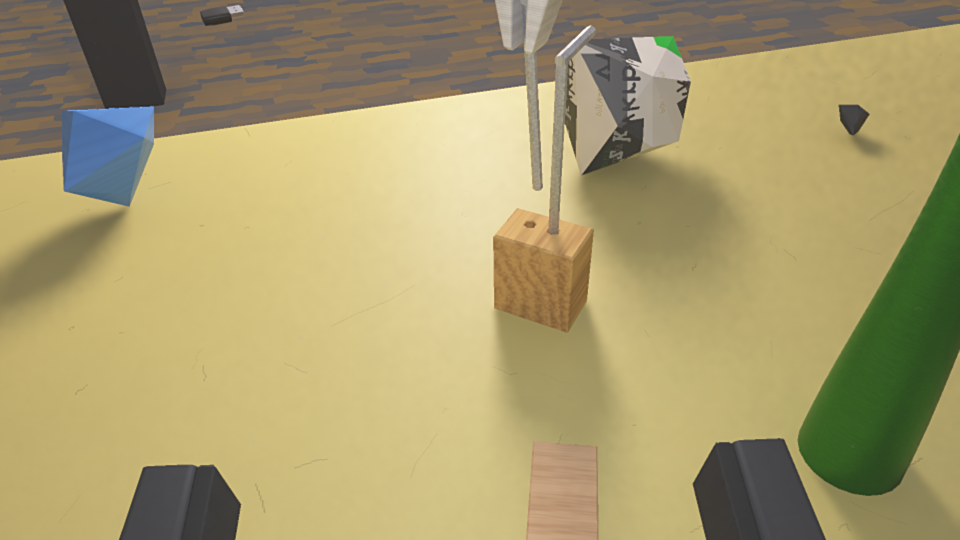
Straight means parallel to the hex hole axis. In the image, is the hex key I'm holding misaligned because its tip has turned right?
Yes

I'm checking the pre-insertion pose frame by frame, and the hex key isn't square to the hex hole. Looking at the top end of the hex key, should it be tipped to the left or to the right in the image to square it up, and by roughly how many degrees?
To the right, about 4°

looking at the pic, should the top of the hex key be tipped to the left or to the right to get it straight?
right

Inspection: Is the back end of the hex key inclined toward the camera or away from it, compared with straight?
The back end is inclined 2° toward the camera.

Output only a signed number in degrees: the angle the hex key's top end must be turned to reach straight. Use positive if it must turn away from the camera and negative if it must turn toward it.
2

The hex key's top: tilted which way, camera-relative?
Toward the camera.

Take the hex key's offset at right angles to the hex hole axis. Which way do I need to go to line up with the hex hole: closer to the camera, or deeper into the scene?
Closer to the camera.

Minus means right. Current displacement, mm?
-2.2 mm

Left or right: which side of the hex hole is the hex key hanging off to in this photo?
right
